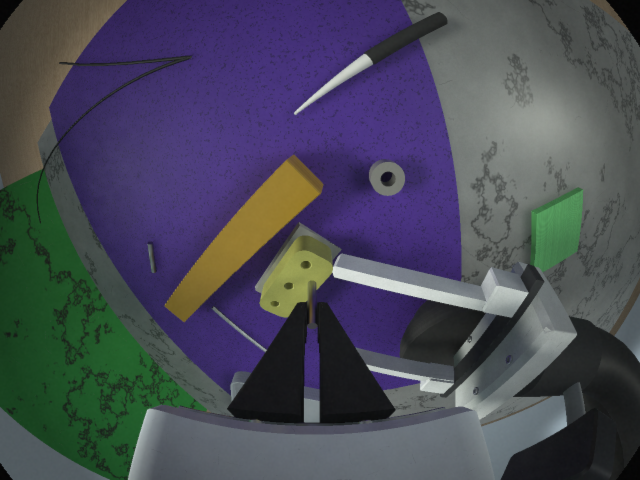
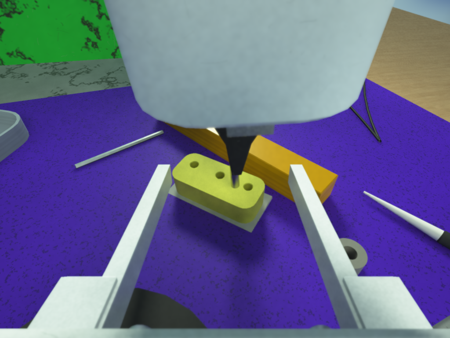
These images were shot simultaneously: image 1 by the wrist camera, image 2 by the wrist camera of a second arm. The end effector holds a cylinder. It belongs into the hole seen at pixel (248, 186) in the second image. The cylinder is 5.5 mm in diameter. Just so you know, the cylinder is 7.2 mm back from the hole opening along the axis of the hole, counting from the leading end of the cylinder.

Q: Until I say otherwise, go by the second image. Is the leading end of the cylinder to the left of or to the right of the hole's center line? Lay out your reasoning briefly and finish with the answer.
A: Tip at (235, 185), hole at (248, 186)
Gap along the axis ≈ 7.2 mm
Pushed straight in, it lands at (235, 192)
Its miss has a component of 12.8 px left
Scale that way ≈ 1.52 px/mm
Offset = 12.8 / 1.52 = 8.4 mm
Answer: left
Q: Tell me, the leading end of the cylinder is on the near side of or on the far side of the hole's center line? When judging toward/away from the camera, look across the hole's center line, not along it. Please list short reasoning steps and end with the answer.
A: The second image: tip at (235, 185), hole at (248, 186)
The first image: tip at (312, 283), hole at (306, 265)
Let g be the gap along the axis, d the offset away from the second image's camera, and s the offset to the right in the second image
s ≈ -8.4 mm
In the second image it looks 0.7 mm out along the axis: 0.63 g + 0.78 d + 0.03 s = 0.7
In the first image it looks 4.2 mm across the axis (right is positive): -1.0 d + 0.05 s = 4.2
Solving: g = 7.2 mm, d = -4.6 mm
Answer: near side
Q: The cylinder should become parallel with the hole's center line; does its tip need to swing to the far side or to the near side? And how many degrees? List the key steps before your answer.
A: If it were straight, the cylinder would be seen about 39° from end-on
It's seen about 39° from end-on
Its rear end leans 39 - 39 = 0°
Answer: 0°
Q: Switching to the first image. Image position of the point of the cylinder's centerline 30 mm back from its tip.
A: (312, 321)
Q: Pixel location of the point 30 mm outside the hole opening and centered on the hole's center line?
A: (304, 300)
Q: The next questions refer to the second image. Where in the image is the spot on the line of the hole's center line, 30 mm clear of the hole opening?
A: (249, 154)
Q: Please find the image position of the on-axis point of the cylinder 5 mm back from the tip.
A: (234, 180)
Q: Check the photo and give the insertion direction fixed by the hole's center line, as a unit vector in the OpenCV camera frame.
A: [0.02, 0.67, 0.75]
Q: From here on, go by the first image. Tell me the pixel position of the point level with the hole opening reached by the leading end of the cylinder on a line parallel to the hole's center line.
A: (312, 276)
